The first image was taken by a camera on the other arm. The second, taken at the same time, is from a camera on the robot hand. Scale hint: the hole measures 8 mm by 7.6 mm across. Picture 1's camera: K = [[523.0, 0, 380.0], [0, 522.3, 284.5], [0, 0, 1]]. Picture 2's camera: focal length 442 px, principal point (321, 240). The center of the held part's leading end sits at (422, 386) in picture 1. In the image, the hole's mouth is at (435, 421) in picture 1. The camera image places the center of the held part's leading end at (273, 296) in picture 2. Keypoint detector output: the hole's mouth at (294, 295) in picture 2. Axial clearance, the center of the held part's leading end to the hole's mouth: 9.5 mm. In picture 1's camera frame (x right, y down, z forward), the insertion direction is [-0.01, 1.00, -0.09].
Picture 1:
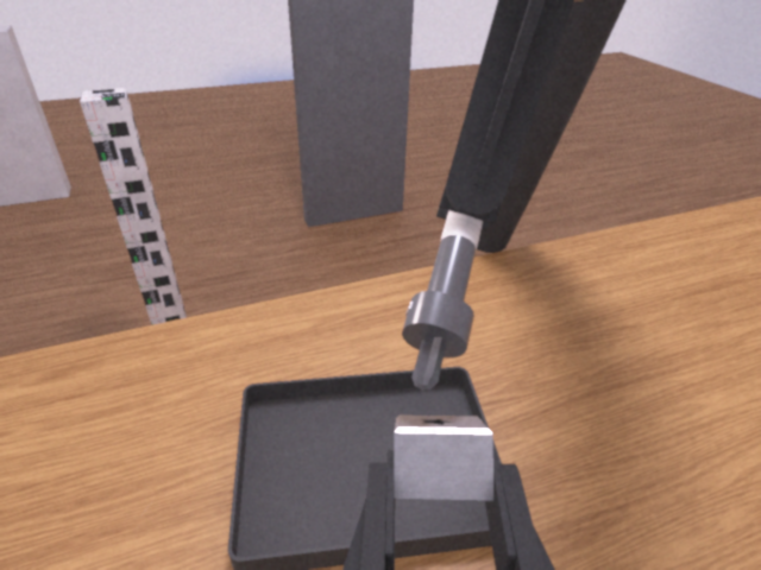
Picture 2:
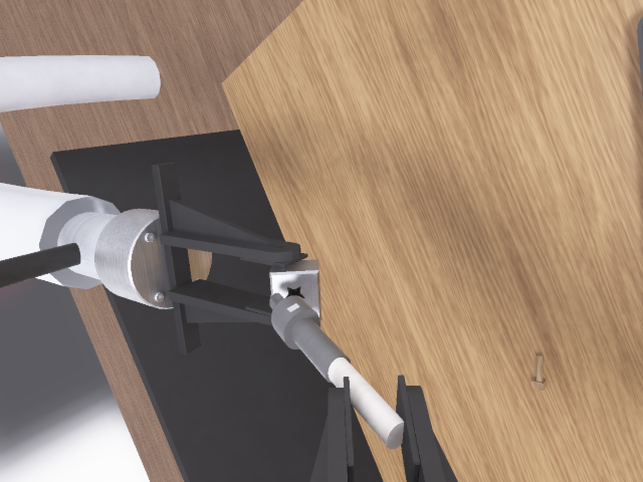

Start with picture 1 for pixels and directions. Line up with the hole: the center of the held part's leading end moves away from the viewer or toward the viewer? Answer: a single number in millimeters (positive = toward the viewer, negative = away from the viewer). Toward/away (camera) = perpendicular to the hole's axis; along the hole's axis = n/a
-8.0

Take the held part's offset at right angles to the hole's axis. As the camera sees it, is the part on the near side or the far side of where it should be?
the near side

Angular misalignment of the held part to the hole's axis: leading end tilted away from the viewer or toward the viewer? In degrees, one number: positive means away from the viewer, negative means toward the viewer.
-32

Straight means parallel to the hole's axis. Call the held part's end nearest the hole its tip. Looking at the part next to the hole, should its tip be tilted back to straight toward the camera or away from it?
Its tip should be tilted back away from the camera.

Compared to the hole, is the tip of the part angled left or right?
Left.

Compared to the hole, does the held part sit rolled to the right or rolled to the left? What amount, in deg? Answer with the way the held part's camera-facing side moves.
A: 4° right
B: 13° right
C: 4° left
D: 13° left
B
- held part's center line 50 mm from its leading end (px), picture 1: (460, 235)
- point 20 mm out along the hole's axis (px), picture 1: (435, 342)
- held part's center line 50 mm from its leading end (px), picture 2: (346, 378)
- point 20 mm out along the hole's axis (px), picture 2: (292, 315)
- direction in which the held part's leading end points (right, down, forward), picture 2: [-0.54, -0.42, 0.73]
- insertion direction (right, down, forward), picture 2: [-0.02, -0.26, 0.97]
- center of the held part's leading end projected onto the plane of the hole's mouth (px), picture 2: (275, 288)
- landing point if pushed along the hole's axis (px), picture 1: (422, 427)

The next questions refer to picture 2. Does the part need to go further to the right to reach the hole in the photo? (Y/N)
Y
